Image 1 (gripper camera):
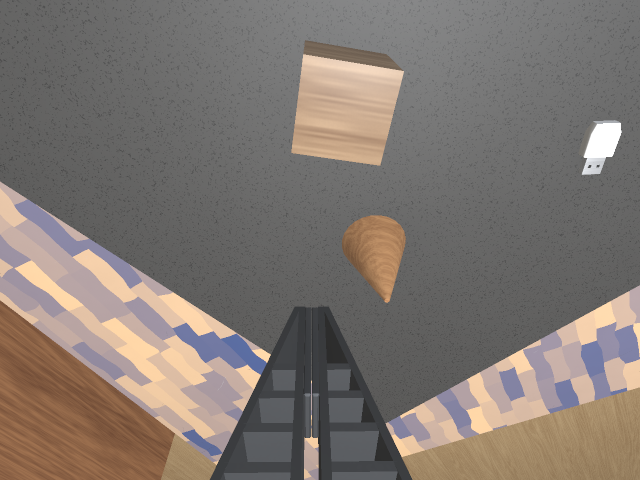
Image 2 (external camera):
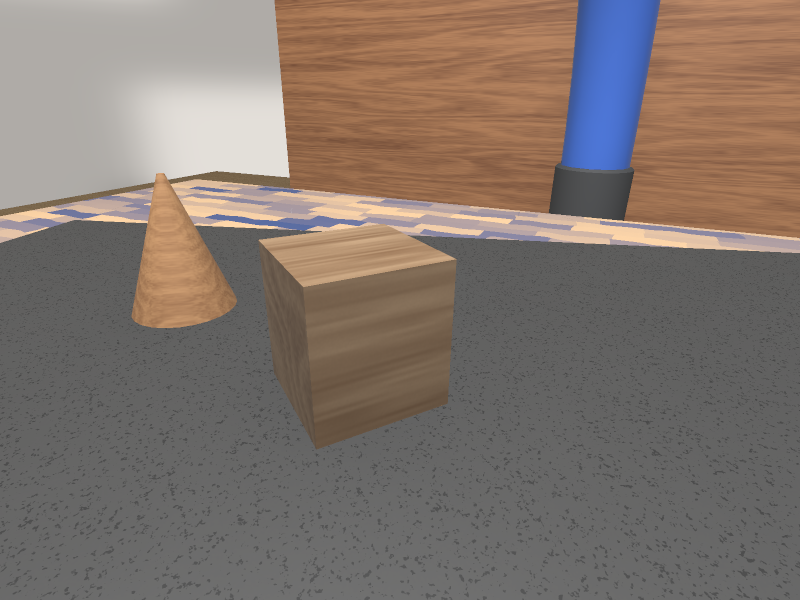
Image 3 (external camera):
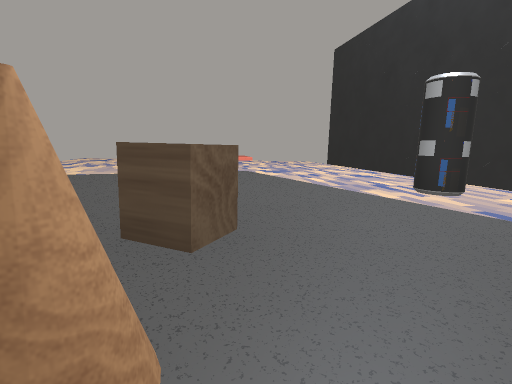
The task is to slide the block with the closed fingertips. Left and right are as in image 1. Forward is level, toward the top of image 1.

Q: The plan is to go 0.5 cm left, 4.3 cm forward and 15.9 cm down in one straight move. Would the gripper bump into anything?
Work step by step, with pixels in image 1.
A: Path of the gripper's tip: (311, 328) to (303, 74)
Height above the table: 15.5 cm to -0.4 cm
After 10.9 cm, a finger hits the block at (304, 111).
Answer: Yes.
